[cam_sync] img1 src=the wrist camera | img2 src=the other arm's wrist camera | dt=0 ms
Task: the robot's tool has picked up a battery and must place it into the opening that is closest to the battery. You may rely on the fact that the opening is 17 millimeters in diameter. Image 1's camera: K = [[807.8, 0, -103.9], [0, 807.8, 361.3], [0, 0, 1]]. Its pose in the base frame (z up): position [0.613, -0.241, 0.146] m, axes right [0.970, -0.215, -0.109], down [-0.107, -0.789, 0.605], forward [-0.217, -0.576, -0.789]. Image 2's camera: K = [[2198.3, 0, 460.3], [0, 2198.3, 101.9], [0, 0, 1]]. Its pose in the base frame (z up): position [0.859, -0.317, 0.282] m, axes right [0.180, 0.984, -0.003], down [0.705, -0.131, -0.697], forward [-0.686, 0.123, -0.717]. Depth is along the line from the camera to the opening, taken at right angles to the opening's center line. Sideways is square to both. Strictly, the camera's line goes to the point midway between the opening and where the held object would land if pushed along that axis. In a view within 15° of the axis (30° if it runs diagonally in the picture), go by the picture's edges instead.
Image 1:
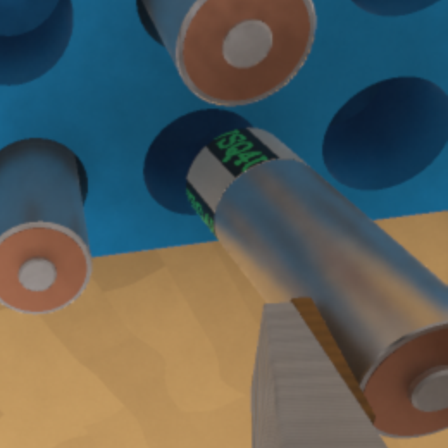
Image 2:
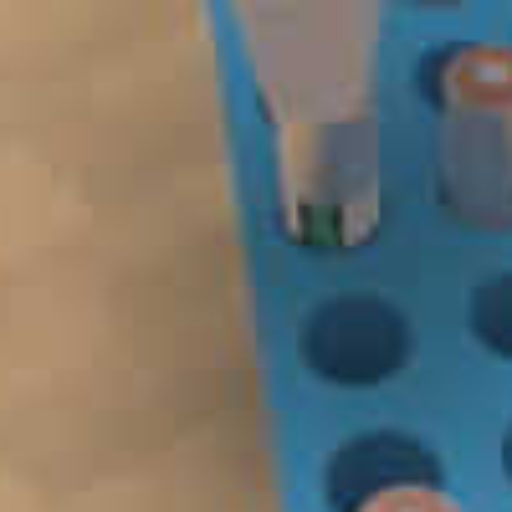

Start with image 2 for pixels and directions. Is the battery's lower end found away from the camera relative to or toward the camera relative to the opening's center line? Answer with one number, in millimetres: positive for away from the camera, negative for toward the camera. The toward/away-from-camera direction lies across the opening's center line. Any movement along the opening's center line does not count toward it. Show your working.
Image 2: tip at x=332, y=210, opening at x=332, y=212
Image 1: tip at x=235, y=175, opening at x=201, y=164
Let g be the gap along the axis, d the offset away from image 2's camera, and s the offset to the right in image 2
s ≈ 0.0 mm
In image 2 it looks 0.2 mm out along the axis: 0.66 g + 0.75 d = 0.2
In image 1 it looks 3.6 mm out along the axis: 0.45 g - 0.39 d - 0.8 s = 3.6
Solving: g = 4.7 mm, d = -3.8 mm
Answer: -3.8

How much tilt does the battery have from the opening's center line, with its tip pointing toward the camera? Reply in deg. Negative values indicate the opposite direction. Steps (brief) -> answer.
Tip at x=332, y=210
20 mm back along its center line: x=328, y=135
If it were straight, that would be at x=325, y=119
The difference has a component of 14.7 px toward the camera
At about 5.0 px/mm, that's 14.7 / 5.0 = 2.9 mm
Its rear end leans asin(2.9 / 20) = 8° that way, so its tip points away from the camera
Answer: -8

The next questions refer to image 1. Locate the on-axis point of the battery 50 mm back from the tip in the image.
x=433, y=384

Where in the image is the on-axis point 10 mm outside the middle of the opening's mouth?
x=215, y=193

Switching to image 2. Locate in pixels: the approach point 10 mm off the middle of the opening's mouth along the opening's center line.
x=329, y=168

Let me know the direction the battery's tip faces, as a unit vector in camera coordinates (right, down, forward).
[-0.02, 0.59, 0.81]

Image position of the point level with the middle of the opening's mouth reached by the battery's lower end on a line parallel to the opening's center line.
x=333, y=230

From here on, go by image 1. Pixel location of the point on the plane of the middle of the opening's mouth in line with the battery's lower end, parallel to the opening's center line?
x=228, y=162

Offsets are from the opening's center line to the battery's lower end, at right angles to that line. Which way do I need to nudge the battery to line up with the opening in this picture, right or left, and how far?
Left, 3.4 mm

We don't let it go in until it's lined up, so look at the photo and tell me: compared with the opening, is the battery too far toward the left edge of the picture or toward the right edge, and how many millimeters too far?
Toward the right edge, 3.4 mm
